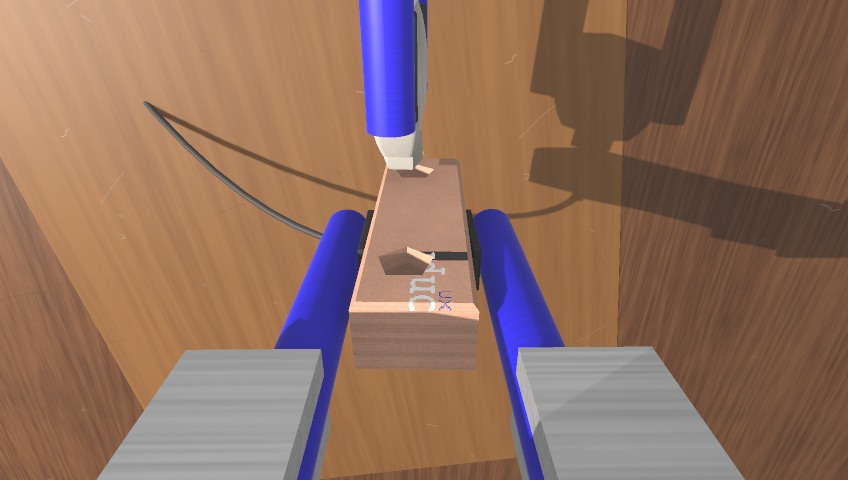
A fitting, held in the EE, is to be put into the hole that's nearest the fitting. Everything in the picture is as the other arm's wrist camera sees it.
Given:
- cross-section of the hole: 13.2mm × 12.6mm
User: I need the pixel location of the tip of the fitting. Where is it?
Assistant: (402,162)
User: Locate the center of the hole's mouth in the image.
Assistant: (414,171)
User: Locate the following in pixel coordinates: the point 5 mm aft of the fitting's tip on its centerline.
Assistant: (401,148)
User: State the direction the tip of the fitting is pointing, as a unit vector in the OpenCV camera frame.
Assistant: [0.00, 0.82, 0.57]
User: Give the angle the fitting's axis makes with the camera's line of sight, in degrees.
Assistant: 65
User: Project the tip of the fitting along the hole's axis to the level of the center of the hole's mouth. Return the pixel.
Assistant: (402,175)
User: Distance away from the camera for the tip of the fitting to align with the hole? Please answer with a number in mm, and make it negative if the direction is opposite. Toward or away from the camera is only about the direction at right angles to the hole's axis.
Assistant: +3.3
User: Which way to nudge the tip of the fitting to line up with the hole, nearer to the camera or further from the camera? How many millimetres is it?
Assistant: 3.3 mm further
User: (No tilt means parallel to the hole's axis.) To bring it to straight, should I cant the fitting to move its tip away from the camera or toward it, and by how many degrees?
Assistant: Tip toward the camera, 5°
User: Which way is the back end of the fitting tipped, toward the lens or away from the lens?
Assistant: Toward the lens
